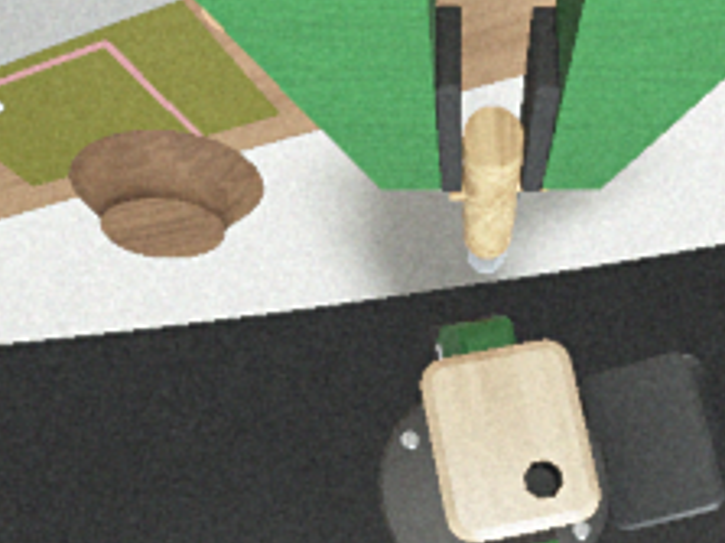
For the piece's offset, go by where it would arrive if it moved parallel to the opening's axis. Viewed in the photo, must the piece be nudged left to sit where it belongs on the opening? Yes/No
No
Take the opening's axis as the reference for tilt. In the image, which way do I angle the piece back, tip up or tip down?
Tip down
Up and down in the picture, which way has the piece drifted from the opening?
Up
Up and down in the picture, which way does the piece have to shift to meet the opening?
Down
